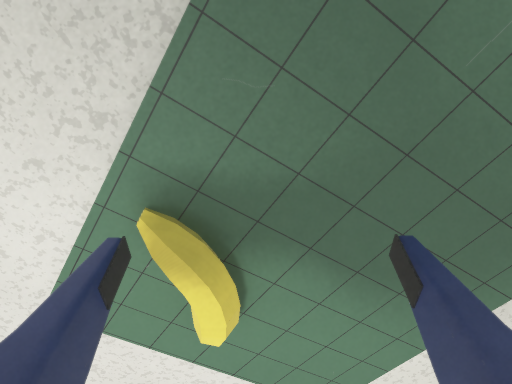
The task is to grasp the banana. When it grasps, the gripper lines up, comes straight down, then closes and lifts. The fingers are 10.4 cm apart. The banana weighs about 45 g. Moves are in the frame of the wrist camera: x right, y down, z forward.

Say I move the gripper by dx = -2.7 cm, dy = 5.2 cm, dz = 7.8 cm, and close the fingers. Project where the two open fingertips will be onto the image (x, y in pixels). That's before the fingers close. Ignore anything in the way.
(132, 309) and (298, 308)

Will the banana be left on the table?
No

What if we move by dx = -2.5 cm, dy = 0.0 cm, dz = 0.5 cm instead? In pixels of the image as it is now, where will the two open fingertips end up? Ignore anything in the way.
(72, 244) and (325, 242)

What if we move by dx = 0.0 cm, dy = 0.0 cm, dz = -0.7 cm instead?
(121, 249) and (398, 247)

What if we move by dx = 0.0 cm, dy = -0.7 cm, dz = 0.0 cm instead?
(128, 229) and (391, 227)

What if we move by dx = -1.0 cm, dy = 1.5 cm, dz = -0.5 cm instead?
(98, 287) and (371, 285)

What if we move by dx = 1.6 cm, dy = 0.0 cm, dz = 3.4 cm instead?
(186, 235) and (396, 234)

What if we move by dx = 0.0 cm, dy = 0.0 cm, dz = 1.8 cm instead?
(143, 240) and (375, 238)
